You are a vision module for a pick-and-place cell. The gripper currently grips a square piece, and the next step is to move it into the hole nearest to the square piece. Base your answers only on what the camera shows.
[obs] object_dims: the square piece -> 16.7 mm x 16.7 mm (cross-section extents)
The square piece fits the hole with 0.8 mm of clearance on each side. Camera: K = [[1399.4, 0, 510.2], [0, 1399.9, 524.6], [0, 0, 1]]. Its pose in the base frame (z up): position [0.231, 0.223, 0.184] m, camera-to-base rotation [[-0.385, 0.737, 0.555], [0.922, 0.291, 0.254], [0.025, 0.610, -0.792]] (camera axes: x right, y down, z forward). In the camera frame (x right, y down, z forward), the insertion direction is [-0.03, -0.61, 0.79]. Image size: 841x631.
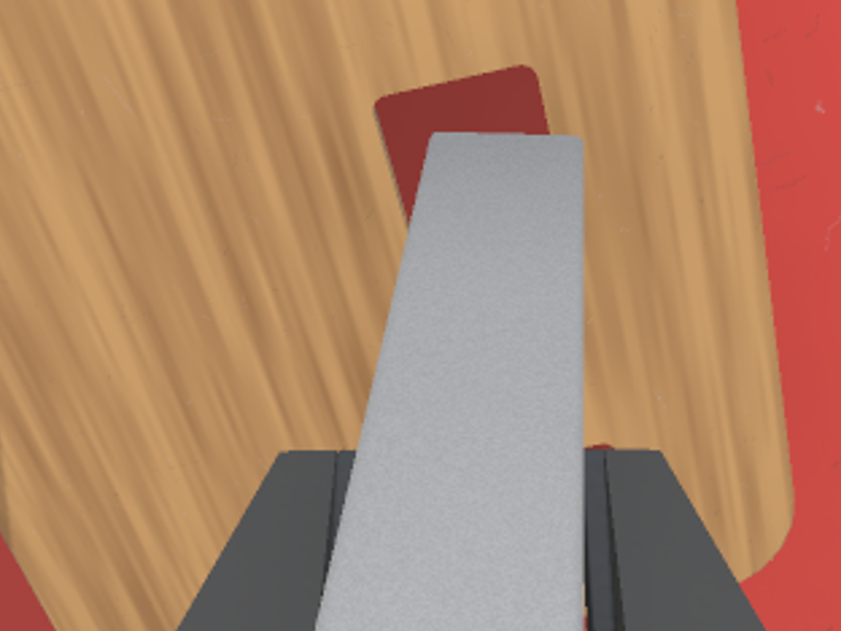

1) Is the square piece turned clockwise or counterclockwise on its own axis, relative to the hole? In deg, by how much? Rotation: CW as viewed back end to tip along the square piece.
13.1 degrees clockwise
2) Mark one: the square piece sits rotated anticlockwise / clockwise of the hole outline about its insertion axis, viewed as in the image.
clockwise
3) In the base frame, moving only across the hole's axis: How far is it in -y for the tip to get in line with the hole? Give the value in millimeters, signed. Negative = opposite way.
+5.2
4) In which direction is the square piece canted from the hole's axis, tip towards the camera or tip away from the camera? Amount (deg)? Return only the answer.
0.9 degrees away
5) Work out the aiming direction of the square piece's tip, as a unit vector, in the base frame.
[-0.01, 0.07, -1.00]
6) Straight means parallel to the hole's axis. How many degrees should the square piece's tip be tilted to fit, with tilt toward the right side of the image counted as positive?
-3.9°
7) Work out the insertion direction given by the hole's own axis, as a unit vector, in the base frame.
[0.00, 0.00, -1.00]
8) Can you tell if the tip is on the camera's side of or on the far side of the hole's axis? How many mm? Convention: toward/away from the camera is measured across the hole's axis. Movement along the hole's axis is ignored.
4.5 mm to the far side
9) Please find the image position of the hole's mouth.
[470, 159]
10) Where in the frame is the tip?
[505, 206]
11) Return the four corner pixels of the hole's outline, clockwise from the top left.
[368, 99], [534, 61], [567, 216], [412, 249]
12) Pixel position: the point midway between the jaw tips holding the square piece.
[470, 463]
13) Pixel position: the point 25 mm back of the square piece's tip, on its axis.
[494, 313]
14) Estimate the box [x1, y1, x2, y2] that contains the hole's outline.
[368, 61, 567, 249]
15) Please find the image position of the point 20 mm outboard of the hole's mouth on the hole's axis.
[471, 240]
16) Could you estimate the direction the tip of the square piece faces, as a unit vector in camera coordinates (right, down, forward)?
[0.04, -0.60, 0.80]
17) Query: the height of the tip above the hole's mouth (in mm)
2.5
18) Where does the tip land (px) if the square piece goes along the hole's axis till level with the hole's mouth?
[505, 196]
